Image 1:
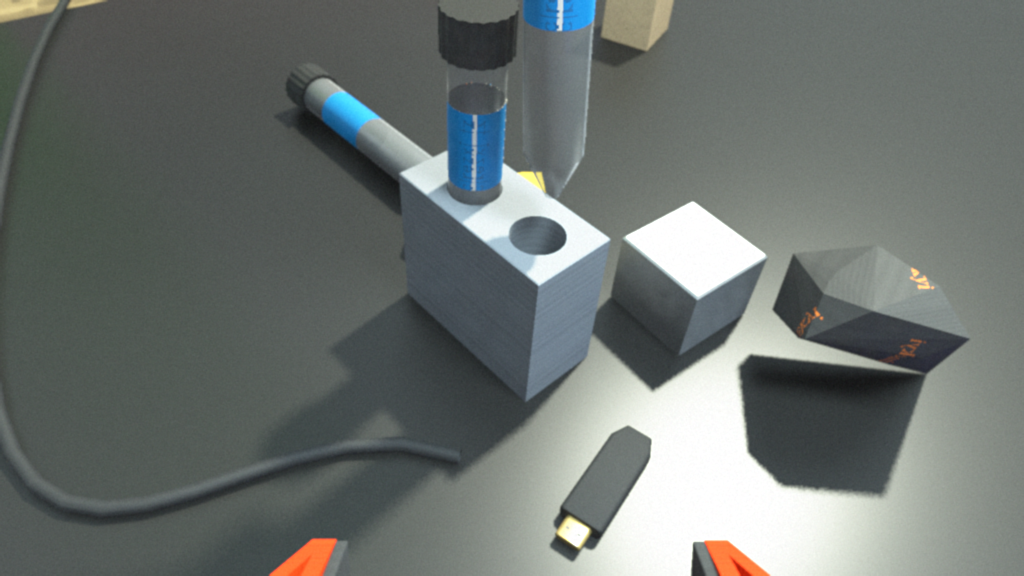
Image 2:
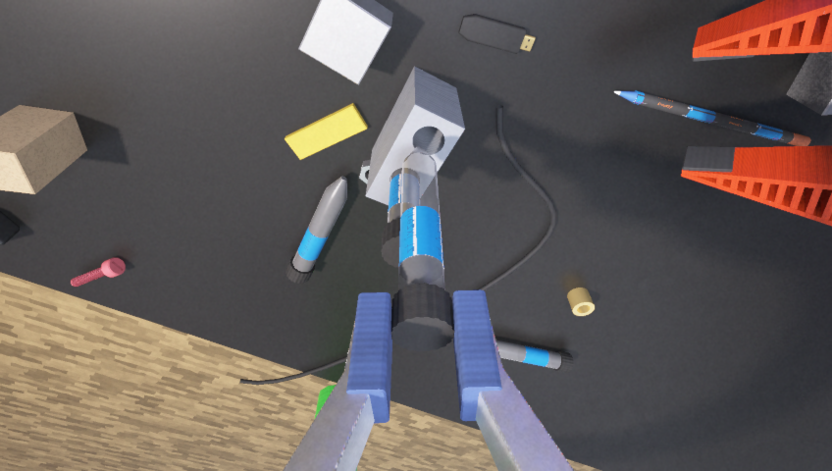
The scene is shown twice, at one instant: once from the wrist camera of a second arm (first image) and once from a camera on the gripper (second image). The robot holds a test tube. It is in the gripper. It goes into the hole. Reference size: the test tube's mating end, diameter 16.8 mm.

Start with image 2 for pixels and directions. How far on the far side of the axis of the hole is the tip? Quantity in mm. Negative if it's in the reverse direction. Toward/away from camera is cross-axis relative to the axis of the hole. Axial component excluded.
-1.8
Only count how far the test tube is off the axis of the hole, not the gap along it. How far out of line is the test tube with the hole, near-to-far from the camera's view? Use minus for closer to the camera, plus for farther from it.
-1.8 mm
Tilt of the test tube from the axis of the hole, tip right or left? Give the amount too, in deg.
0°
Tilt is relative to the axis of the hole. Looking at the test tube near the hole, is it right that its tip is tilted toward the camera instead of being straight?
Yes
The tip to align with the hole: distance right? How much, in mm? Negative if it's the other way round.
5.2
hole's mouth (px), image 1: [537, 235]
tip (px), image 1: [551, 194]
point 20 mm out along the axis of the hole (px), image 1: [543, 181]
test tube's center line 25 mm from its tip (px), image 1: [554, 119]
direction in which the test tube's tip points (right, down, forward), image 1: [0.01, 0.71, 0.70]
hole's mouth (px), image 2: [428, 140]
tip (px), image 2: [418, 149]
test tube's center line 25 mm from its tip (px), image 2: [419, 179]
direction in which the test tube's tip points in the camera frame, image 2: [-0.01, -0.69, 0.73]
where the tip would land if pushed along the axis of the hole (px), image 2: [418, 138]
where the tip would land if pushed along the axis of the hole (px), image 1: [548, 225]
